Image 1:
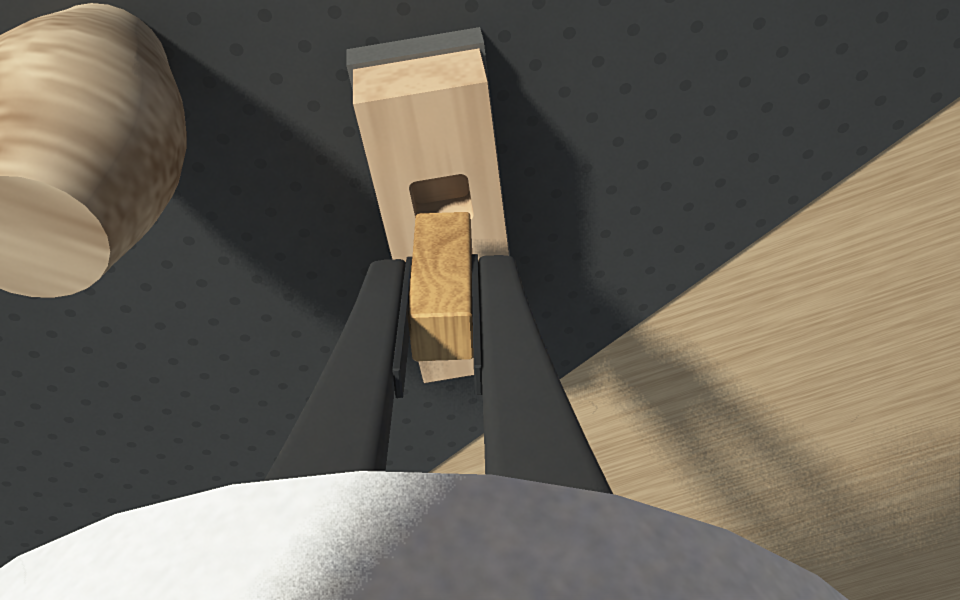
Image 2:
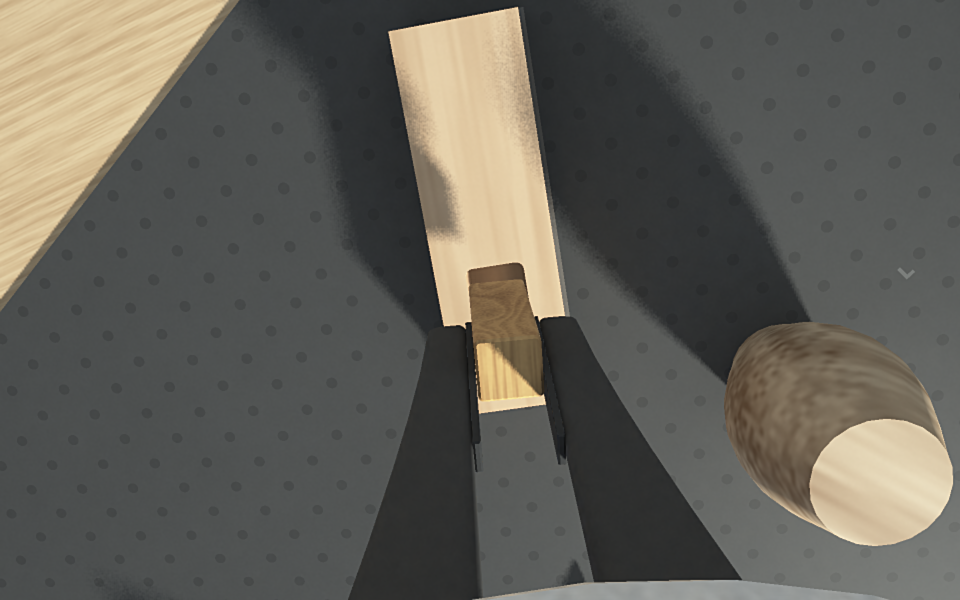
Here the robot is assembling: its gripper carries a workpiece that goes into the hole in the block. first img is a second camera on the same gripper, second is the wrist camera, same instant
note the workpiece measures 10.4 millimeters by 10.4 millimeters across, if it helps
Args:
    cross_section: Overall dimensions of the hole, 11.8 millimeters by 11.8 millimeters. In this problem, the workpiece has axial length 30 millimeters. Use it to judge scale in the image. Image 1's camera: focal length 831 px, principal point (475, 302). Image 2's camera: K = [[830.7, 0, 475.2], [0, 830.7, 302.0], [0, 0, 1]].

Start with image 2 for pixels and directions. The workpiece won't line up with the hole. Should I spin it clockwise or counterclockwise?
Spin it 5° counterclockwise.
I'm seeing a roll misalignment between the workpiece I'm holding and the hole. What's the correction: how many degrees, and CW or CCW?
5° CCW
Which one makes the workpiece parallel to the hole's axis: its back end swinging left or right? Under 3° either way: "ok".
left
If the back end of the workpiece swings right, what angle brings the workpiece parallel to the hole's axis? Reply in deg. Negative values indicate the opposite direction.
-6
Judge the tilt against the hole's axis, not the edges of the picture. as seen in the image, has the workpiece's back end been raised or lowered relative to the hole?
it's been lowered.
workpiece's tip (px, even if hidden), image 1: (444, 234)
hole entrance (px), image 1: (441, 201)
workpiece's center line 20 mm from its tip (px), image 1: (442, 299)
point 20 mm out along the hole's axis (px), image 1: (450, 266)
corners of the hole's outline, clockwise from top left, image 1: (407, 182), (467, 172), (474, 220), (417, 229)
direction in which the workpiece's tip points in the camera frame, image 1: [-0.01, -0.63, 0.78]
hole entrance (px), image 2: (498, 294)
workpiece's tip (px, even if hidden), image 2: (497, 306)
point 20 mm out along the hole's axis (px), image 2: (493, 321)
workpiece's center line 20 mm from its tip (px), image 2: (505, 345)
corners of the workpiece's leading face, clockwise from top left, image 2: (470, 285), (521, 280), (524, 328), (474, 332)
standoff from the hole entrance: 10.3 mm
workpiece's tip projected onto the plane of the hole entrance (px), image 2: (499, 293)
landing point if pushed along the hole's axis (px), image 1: (440, 202)
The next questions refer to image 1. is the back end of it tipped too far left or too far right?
left
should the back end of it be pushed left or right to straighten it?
right
